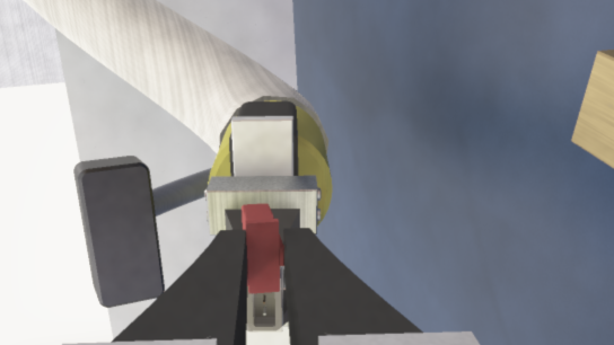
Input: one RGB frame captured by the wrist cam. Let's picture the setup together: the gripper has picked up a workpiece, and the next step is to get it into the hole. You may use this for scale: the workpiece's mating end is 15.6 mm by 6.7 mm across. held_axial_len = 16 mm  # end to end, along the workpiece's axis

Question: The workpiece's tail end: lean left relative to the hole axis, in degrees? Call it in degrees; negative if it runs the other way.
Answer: -8
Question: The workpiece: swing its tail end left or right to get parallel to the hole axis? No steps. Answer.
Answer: Left
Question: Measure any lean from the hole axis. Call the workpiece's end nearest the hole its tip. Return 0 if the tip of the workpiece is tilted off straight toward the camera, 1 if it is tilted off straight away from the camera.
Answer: 1
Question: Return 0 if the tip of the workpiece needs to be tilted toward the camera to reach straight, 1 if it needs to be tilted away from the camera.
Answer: 0
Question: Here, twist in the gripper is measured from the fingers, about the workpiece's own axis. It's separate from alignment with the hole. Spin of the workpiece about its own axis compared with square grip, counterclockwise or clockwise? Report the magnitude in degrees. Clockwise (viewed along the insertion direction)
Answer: 0°
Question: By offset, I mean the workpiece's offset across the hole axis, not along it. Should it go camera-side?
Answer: No.
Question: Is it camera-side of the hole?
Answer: Yes.
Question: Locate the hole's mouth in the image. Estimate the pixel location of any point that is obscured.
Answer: [263, 305]
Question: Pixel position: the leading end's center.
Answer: [256, 233]
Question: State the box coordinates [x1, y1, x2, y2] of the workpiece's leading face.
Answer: [241, 202, 270, 263]
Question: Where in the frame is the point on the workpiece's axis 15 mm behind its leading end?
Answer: [262, 256]
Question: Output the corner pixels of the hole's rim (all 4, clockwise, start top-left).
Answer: [251, 283], [274, 283], [275, 326], [253, 326]
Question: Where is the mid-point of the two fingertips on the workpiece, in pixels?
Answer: [265, 250]
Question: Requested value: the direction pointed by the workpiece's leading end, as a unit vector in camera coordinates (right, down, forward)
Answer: [-0.13, -0.39, 0.91]
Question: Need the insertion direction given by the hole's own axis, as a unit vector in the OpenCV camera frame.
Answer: [0.02, -0.43, 0.90]
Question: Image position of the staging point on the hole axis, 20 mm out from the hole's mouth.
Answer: [261, 339]
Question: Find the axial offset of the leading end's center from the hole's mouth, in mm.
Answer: 31.7 mm
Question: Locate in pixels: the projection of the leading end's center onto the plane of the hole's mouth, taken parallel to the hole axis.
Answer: [261, 191]
